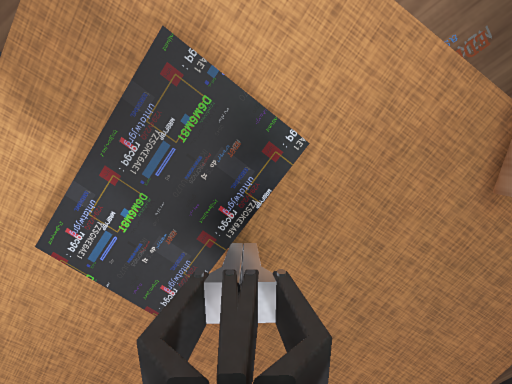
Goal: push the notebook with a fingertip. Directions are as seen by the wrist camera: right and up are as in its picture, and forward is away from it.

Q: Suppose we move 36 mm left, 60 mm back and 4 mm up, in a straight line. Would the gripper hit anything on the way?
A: Yes.
